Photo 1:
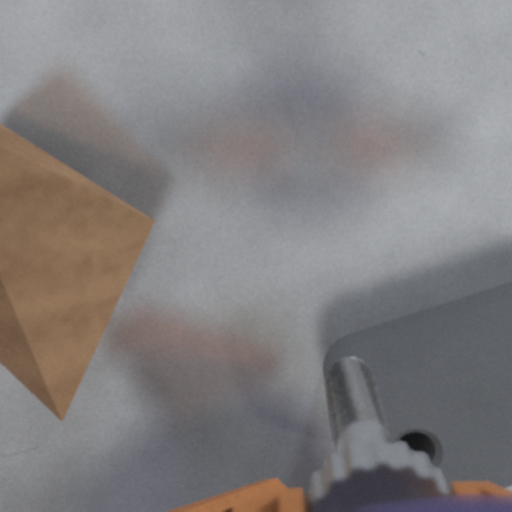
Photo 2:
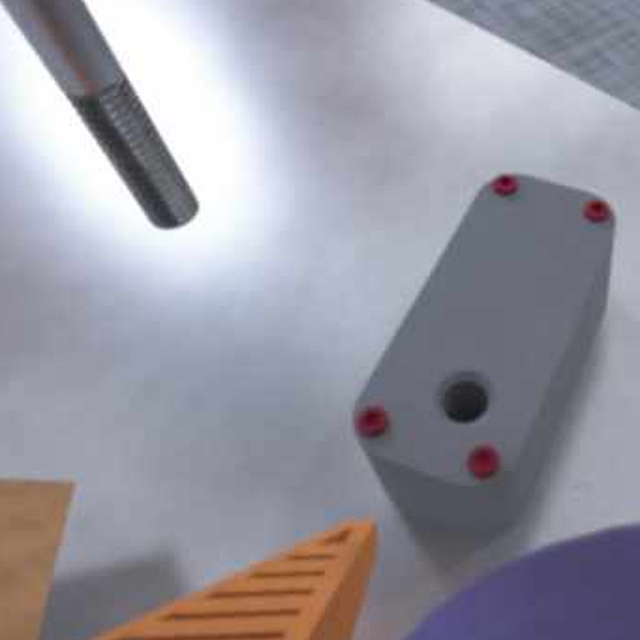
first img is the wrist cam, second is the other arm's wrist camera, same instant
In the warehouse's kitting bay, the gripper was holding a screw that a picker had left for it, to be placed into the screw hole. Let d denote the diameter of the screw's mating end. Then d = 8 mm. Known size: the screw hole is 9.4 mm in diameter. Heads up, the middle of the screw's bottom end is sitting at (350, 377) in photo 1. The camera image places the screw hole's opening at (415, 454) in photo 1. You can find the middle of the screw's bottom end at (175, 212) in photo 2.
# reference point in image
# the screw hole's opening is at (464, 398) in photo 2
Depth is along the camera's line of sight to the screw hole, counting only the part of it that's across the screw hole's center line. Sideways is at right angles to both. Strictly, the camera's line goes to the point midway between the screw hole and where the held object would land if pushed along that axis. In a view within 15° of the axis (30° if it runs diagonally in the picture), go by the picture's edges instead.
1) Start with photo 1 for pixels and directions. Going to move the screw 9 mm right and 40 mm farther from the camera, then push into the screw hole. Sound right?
Yes. It's already straight, so go ahead.
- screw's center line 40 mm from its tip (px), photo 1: (374, 494)
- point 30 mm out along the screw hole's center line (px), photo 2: (446, 314)
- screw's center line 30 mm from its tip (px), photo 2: (70, 45)
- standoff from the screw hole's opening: 45 mm
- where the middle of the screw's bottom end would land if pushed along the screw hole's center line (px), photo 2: (267, 359)
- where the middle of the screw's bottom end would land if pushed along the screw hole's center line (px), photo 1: (334, 297)

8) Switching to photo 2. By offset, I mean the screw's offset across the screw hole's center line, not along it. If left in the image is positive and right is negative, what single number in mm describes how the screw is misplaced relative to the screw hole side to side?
+31 mm
